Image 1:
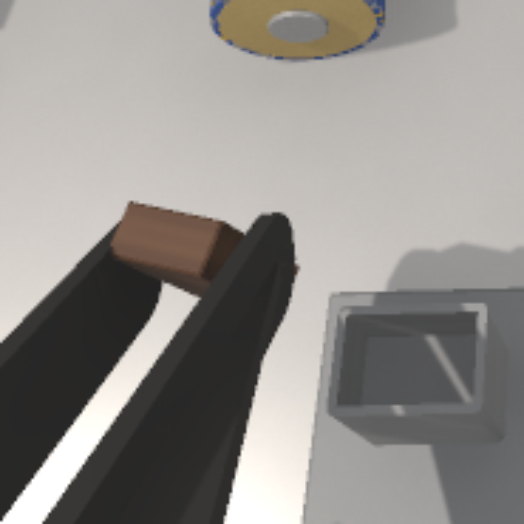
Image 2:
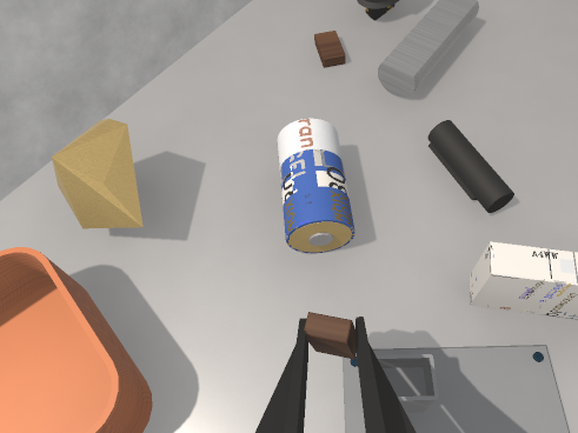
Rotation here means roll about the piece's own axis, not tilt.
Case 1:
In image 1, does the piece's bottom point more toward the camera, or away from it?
away
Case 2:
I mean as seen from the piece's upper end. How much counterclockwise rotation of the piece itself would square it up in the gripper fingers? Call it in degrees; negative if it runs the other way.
14
